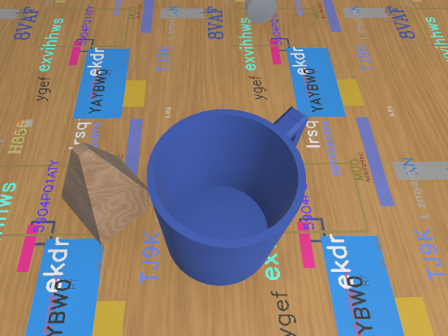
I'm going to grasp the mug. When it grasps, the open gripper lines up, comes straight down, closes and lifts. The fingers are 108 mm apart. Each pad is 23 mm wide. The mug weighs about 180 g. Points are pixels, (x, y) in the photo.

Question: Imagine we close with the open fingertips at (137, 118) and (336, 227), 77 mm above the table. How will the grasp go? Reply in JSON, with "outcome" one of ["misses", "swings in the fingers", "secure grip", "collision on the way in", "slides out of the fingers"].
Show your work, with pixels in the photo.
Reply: Way in: clear.
The fingers overlap it by 4 mm from their tips.
Width at the pads: 71 mm
Once gripped, the pads press on it head-on.
Weight: about 180 g
Center of mass: (228, 203), 4 mm horizontally from the middle of where it's gripped
The pads can hold that.
Answer: {"outcome": "secure grip"}
